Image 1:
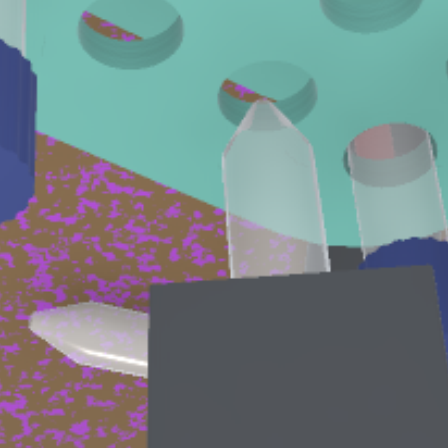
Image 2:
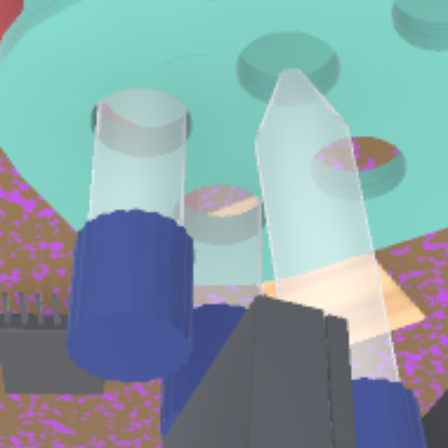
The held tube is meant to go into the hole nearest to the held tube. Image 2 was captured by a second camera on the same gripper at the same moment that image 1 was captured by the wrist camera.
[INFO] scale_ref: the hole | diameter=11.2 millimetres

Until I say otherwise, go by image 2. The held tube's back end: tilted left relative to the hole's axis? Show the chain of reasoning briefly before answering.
Tip at (291, 75)
20 mm back along its center line: (317, 226)
If it were straight, that would be at (295, 222)
The difference has a component of 22.8 px right
At about 10.22 px/mm, that's 22.8 / 10.22 = 2.2 mm
Its back end leans asin(2.2 / 20) = 6° that way, so its tip points left
So: no

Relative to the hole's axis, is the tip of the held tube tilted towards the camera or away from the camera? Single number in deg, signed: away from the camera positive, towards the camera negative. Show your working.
Tip at (291, 75)
20 mm back along its center line: (317, 226)
If it were straight, that would be at (295, 222)
The difference has a component of 6.3 px away from the camera
At about 6.46 px/mm, that's 6.3 / 6.46 = 1.0 mm
Its back end leans asin(1.0 / 20) = 3° that way, so its tip points towards the camera
So: -3

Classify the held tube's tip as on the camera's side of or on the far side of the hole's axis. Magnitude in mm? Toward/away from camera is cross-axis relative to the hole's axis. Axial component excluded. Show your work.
Image 2: tip at (291, 75), hole at (288, 69)
Image 1: tip at (262, 107), hole at (267, 97)
Let g be the gap along the axis, d the offset away from image 2's camera, and s the offset to the right in image 2
s ≈ 0.3 mm
In image 2 it looks 0.7 mm out along the axis: 0.71 g + 0.71 d = 0.7
In image 1 it looks 1.1 mm out along the axis: 0.71 g - 0.27 d - 0.65 s = 1.1
Solving: g = 1.6 mm, d = -0.6 mm
So: 0.6 mm to the camera's side
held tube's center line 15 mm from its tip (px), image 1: (272, 198)
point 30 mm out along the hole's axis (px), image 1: (292, 313)
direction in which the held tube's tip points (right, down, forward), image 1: [-0.08, -0.68, 0.73]
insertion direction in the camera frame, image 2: [-0.04, -0.79, 0.61]
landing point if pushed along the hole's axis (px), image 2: (290, 65)
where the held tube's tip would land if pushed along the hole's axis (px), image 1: (261, 97)
